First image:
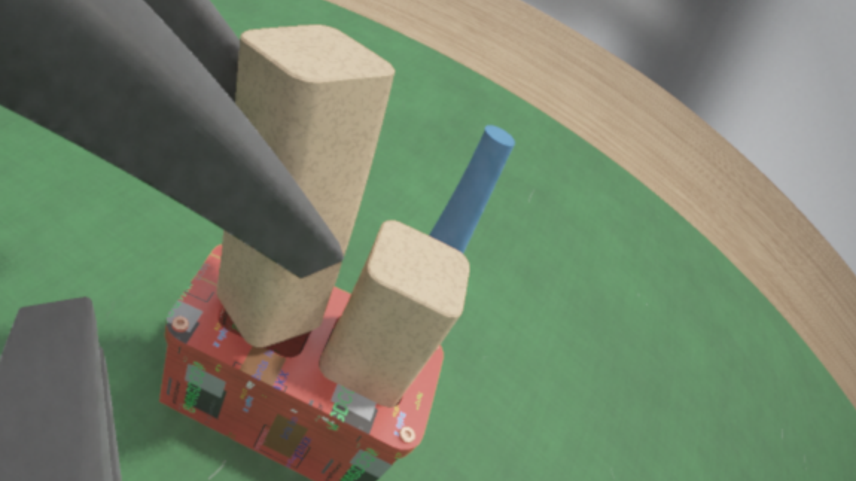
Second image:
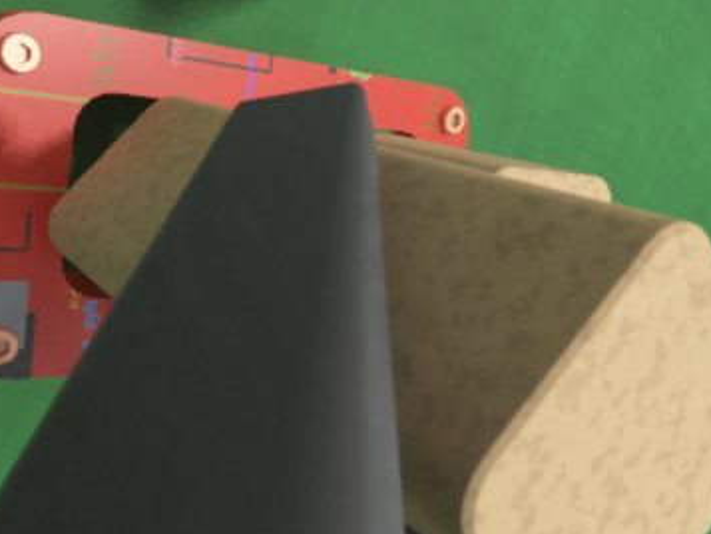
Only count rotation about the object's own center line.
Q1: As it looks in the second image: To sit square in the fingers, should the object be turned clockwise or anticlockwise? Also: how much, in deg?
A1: clockwise, 19 deg
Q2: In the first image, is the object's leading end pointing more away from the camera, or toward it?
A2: away
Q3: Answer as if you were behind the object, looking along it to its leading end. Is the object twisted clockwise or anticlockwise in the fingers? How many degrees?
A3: anticlockwise, 19 deg
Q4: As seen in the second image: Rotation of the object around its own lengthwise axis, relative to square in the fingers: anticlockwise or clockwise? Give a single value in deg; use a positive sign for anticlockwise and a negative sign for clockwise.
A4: 19
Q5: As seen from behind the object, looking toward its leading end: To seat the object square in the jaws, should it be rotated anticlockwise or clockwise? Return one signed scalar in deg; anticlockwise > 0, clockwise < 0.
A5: -19
